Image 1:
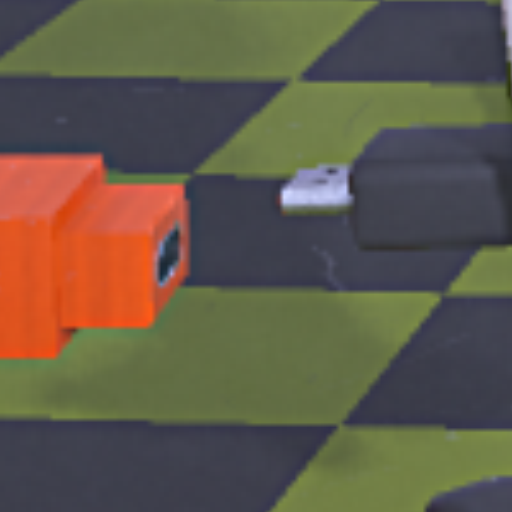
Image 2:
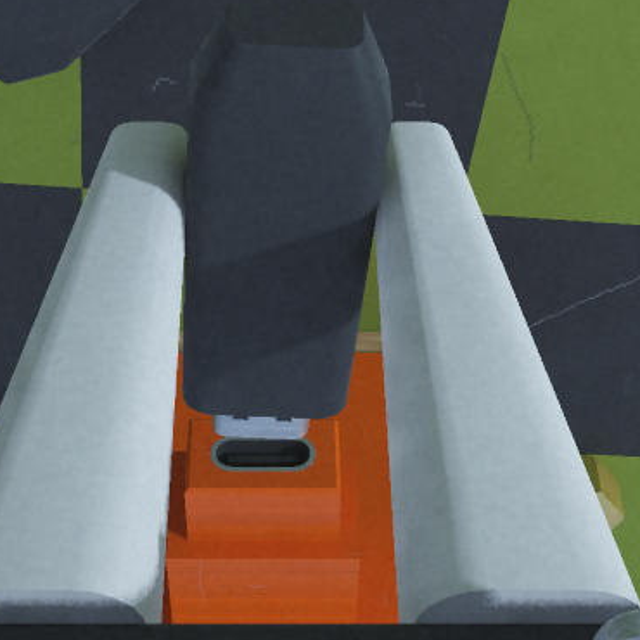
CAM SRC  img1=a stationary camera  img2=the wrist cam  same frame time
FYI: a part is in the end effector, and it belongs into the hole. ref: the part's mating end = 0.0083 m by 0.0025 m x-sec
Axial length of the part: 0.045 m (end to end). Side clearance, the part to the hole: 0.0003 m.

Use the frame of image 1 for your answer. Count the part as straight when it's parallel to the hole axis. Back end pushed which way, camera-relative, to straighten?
Away from the camera.

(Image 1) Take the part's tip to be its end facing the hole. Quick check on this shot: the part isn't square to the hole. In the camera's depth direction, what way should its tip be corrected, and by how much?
Toward the camera, 4°

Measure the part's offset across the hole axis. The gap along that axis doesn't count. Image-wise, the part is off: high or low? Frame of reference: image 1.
High

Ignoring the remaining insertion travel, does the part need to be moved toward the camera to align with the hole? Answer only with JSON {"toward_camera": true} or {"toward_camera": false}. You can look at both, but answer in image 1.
{"toward_camera": false}

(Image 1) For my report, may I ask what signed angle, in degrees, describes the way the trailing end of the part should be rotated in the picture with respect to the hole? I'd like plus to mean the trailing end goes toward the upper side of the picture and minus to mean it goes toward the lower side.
-2°

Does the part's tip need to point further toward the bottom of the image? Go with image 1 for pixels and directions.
No

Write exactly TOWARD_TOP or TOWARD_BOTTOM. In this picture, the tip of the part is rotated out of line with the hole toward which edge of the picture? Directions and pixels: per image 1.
TOWARD_BOTTOM
